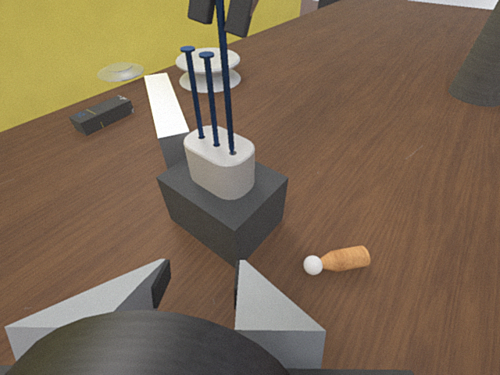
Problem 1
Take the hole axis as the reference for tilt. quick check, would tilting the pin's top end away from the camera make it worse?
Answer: no

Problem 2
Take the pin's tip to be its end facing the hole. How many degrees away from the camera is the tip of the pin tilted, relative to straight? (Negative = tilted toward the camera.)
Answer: 2°

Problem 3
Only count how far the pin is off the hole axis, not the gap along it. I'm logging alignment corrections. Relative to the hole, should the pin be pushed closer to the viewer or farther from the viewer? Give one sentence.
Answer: It should be pushed farther from the viewer.

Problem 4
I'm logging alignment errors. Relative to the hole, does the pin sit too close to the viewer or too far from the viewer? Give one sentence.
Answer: It sits too close to the viewer.
